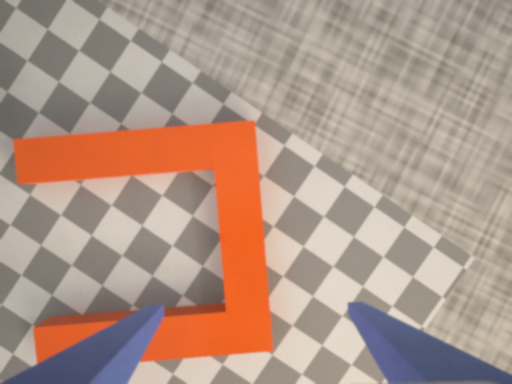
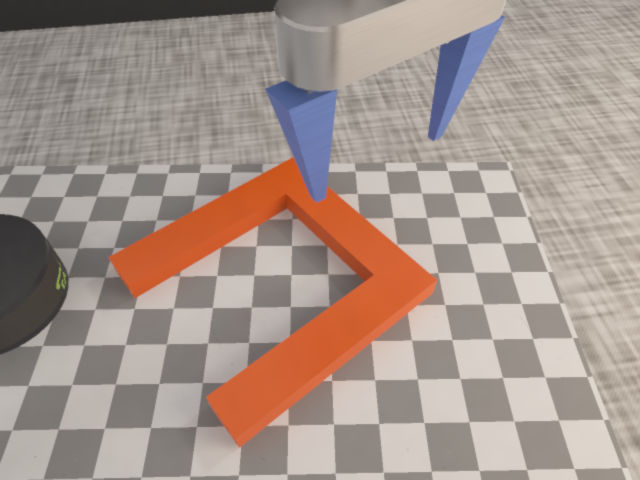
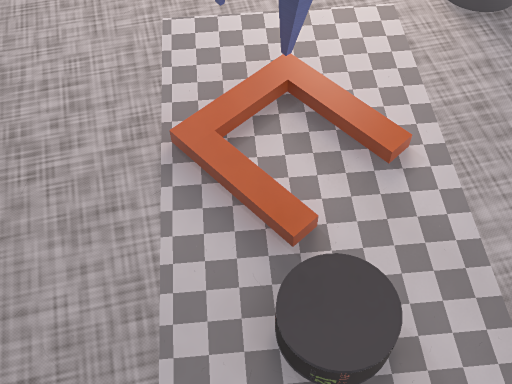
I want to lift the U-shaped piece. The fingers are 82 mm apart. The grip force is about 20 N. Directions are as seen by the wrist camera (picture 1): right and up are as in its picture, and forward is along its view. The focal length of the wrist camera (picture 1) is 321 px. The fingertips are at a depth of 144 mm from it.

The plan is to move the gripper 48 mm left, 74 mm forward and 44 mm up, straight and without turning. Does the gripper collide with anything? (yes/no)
yes

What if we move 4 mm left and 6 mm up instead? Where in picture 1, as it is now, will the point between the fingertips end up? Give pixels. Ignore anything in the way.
(247, 295)
